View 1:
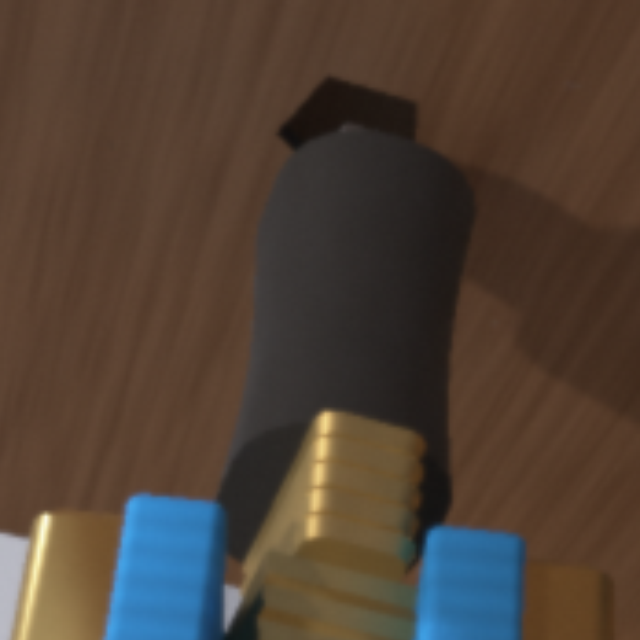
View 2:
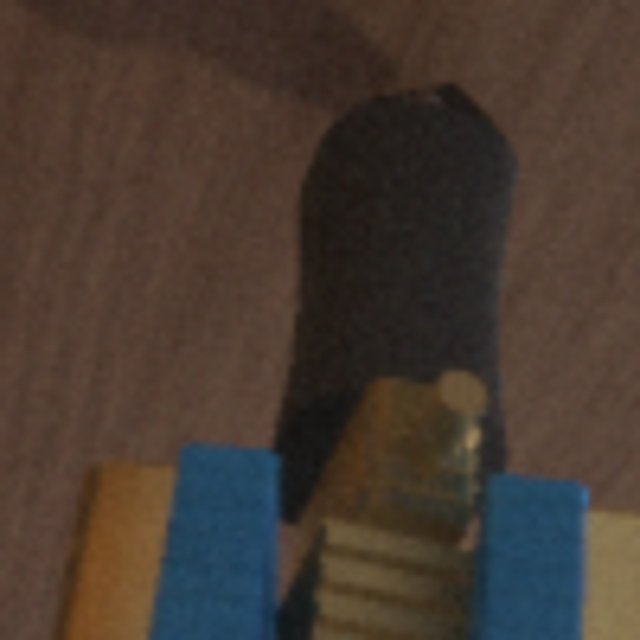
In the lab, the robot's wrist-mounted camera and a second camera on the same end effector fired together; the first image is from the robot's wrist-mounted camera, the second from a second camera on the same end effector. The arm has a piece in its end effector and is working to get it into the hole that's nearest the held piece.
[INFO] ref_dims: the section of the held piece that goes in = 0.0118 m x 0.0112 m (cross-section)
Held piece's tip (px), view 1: [370, 177]
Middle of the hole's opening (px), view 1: [353, 135]
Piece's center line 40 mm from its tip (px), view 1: [320, 582]
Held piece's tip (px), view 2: [410, 138]
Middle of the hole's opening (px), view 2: [431, 133]
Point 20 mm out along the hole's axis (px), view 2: [414, 312]
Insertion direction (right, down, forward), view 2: [0.08, -0.88, 0.47]
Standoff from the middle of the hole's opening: 2.7 mm
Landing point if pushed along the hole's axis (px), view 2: [413, 116]
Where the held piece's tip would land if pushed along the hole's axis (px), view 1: [372, 154]
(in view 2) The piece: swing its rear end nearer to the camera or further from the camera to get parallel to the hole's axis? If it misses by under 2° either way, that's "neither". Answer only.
neither
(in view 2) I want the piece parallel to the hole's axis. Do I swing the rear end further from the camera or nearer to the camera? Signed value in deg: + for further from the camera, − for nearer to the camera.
-1
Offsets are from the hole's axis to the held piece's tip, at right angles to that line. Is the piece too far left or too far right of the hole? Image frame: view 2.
left
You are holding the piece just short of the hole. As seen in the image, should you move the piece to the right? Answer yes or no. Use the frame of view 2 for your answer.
Yes
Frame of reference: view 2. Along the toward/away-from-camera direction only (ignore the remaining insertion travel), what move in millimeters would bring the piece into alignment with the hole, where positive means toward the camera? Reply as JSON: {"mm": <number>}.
{"mm": -1.8}
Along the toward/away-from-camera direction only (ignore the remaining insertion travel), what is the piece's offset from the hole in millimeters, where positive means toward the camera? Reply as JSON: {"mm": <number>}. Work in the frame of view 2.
{"mm": 1.8}
